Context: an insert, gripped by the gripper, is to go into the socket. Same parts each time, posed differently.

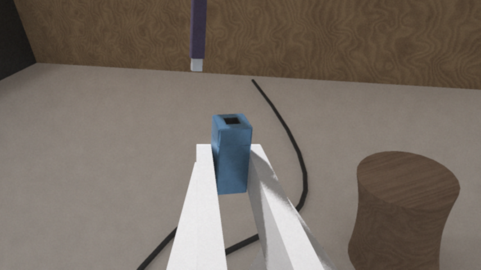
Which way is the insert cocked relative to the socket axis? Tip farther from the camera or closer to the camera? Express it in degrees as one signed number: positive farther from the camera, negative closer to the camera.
-11
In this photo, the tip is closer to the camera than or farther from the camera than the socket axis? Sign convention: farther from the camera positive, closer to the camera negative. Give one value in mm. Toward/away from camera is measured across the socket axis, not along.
30.4
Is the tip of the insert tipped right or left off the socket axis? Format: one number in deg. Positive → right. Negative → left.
0
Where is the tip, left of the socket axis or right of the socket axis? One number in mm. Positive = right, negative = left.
-12.8

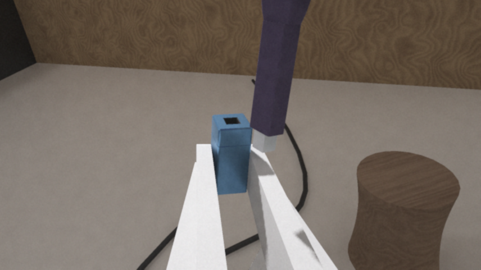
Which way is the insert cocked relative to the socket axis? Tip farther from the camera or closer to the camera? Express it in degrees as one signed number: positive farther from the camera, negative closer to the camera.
-7
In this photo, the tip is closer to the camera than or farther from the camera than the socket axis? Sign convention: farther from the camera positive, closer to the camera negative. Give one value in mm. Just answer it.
-24.8
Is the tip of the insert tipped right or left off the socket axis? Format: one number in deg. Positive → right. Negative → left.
-2
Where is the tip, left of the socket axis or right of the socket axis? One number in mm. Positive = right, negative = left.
9.0
